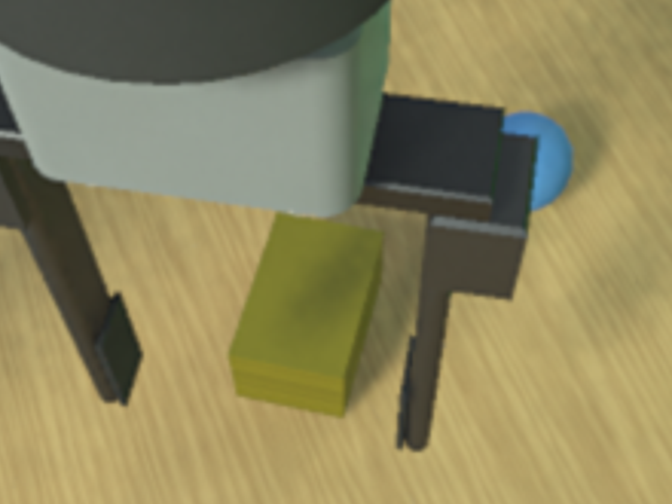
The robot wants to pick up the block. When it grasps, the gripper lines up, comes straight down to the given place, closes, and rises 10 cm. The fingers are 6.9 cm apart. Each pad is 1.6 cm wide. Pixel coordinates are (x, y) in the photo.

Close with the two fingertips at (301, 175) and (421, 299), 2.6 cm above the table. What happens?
It slips out as the fingers close.
